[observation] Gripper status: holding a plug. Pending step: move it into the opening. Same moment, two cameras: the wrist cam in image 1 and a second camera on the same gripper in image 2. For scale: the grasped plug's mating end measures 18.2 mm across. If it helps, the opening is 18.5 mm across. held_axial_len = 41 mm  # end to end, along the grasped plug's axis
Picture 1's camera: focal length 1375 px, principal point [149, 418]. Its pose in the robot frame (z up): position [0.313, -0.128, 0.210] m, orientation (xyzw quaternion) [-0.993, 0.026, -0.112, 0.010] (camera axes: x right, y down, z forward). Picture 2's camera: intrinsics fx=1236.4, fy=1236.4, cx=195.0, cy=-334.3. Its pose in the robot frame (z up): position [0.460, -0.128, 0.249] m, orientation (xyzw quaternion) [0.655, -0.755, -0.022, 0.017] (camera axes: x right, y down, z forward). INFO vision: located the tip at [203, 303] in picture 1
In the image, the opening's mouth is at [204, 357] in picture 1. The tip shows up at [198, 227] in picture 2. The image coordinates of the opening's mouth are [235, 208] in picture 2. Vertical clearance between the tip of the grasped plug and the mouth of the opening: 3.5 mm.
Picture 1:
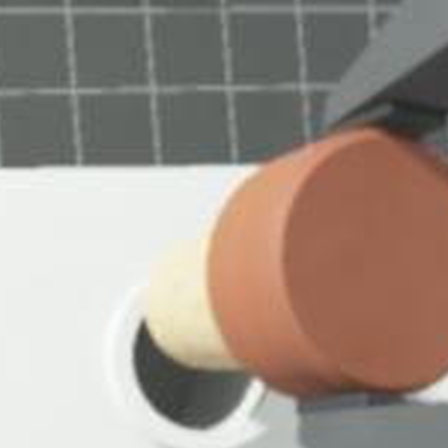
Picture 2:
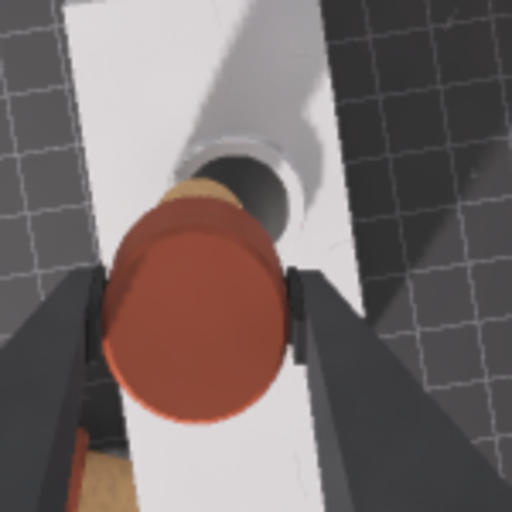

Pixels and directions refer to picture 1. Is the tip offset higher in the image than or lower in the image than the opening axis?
higher

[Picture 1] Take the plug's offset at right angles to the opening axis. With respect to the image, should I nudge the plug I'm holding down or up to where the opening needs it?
down

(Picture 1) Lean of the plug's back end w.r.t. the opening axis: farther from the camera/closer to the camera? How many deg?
farther, 10 degrees
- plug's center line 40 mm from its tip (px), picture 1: [387, 262]
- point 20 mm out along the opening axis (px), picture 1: [252, 344]
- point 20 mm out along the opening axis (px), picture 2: [239, 273]
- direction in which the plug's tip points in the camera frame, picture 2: [0.01, 0.13, 0.99]
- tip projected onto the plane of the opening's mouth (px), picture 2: [198, 217]
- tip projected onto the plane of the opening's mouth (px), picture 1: [196, 306]

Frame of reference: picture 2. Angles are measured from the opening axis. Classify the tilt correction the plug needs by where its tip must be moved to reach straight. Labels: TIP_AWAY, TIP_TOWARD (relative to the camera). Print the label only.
TIP_TOWARD

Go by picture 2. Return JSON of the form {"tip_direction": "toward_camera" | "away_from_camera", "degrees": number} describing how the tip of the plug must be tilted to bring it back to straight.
{"tip_direction": "toward_camera", "degrees": 11}

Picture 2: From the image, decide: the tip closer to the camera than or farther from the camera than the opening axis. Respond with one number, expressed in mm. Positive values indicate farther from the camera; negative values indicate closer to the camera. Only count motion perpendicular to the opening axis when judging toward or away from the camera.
1.4
